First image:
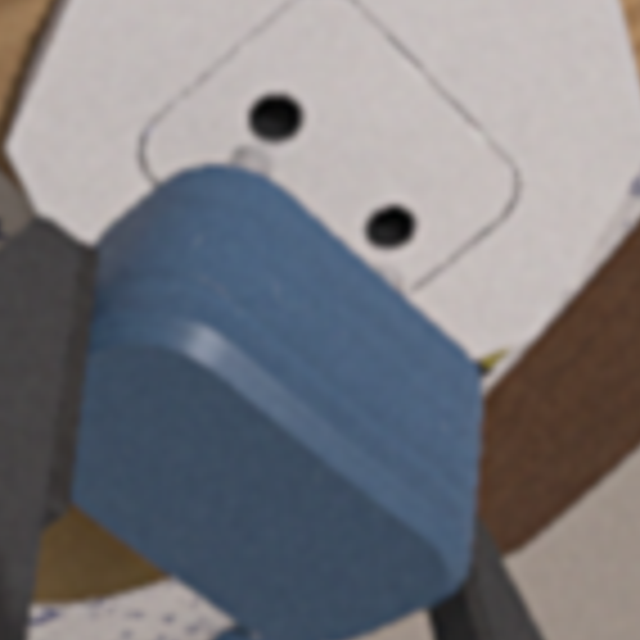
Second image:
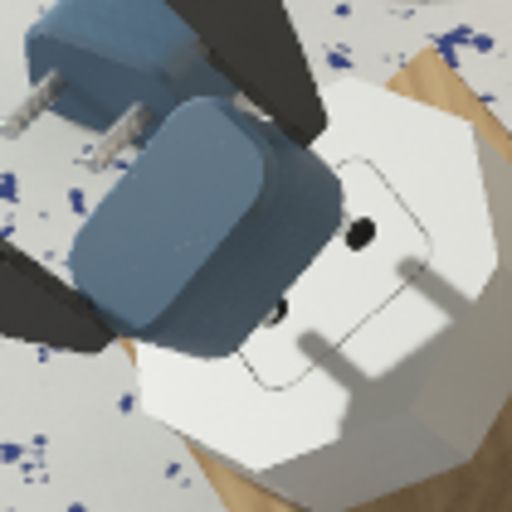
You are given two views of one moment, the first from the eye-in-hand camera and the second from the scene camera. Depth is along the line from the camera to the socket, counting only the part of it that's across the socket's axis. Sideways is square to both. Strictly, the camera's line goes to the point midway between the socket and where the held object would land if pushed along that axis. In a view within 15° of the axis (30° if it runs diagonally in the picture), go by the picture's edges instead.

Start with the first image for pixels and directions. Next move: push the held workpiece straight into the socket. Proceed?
Not yet. Swing the held workpiece's rear end 16° right, pivoting on its tip. Roll it 4° clockwise, as seen from its rear end. Move the held workpiece 2.7 mm right and 1.2 mm towards the camera. Then guide it straight in.
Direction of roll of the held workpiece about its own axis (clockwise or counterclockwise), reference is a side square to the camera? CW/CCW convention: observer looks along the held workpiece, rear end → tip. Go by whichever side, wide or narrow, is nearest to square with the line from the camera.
clockwise
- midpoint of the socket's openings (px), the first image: [334, 175]
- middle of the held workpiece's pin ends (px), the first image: [319, 221]
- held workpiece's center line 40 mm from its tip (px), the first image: [234, 505]
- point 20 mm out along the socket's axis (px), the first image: [362, 277]
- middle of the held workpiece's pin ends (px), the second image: [303, 268]
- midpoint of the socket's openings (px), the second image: [316, 272]
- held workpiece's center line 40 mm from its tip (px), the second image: [169, 217]
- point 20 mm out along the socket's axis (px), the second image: [252, 217]
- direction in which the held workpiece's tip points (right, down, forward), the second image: [0.44, 0.10, 0.89]
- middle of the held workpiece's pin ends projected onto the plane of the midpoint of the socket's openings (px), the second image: [323, 284]
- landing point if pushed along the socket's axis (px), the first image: [312, 191]
